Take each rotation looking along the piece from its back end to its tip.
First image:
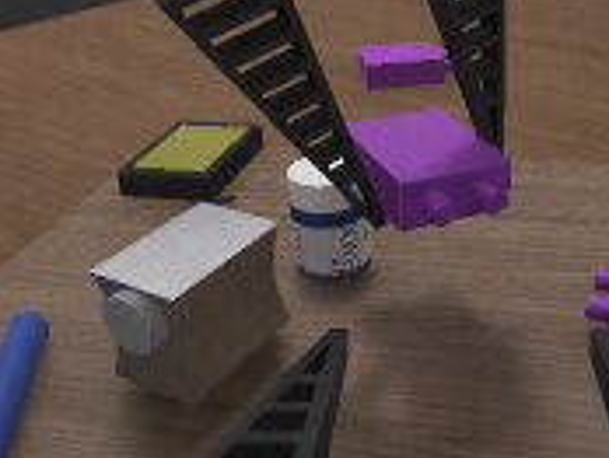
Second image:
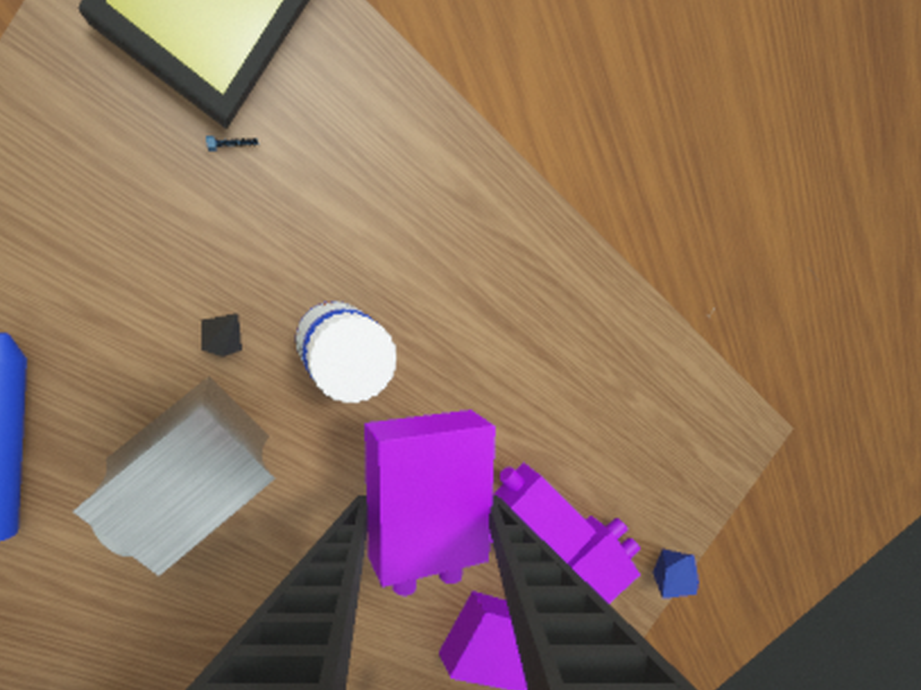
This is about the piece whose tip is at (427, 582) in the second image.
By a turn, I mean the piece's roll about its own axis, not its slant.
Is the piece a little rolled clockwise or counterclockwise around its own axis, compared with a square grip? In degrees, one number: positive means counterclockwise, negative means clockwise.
20

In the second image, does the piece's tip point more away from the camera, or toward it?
Away

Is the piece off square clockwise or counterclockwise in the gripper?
Counterclockwise
